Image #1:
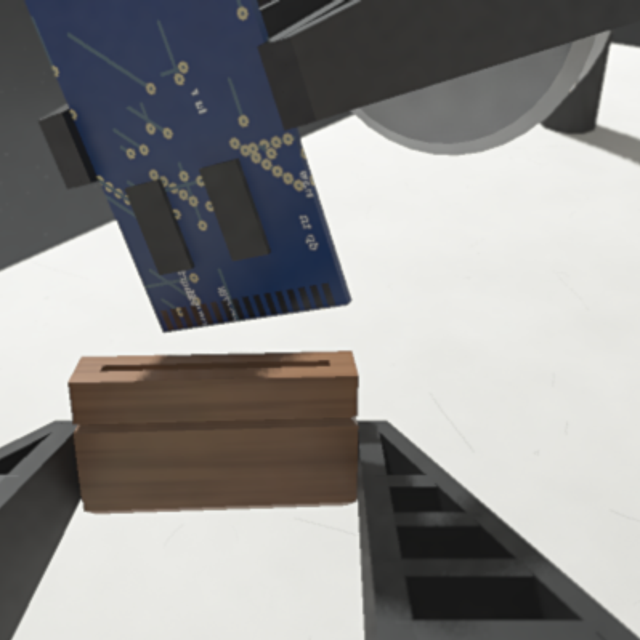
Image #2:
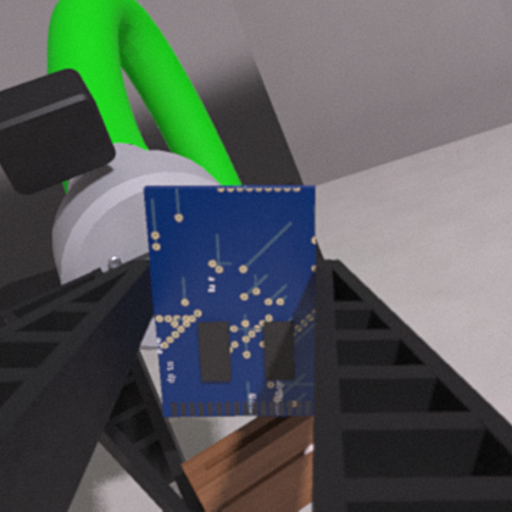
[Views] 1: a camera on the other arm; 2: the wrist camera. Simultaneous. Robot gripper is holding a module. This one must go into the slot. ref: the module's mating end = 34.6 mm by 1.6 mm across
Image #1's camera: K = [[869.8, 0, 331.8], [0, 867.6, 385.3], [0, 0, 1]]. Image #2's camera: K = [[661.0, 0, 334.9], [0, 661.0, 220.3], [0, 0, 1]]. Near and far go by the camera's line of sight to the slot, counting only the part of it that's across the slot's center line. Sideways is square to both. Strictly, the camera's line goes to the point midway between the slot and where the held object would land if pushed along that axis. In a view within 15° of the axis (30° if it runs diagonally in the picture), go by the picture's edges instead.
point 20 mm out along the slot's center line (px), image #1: [210, 240]
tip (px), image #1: [252, 318]
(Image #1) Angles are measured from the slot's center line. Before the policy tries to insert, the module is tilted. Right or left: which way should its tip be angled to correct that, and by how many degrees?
Left, 17.6 degrees
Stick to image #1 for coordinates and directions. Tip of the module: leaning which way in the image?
Right
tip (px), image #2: [240, 414]
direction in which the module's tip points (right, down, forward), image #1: [0.30, 0.88, 0.38]
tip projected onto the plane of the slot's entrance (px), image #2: [251, 439]
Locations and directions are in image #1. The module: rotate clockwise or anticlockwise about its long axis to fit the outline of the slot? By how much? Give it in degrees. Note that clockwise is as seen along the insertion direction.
28.7° anticlockwise
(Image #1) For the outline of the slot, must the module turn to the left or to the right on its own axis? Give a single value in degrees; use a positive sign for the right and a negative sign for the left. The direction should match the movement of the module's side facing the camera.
28.7
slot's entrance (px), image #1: [216, 365]
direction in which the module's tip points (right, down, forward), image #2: [-0.01, 0.95, 0.31]
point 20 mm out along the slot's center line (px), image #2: [244, 358]
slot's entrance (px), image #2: [272, 424]
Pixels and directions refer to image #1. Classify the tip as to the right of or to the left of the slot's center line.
right
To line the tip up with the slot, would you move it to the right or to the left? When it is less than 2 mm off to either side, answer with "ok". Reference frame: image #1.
left
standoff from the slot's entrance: 8 mm
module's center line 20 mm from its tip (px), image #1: [206, 194]
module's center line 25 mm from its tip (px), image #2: [236, 315]
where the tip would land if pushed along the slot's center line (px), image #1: [253, 364]
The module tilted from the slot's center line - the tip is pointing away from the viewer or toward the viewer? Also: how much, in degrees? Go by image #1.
2.3° toward
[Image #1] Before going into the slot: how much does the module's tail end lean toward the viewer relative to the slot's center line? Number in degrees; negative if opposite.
-2.3
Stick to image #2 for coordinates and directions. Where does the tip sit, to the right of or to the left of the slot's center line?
left
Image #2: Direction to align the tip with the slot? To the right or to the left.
right
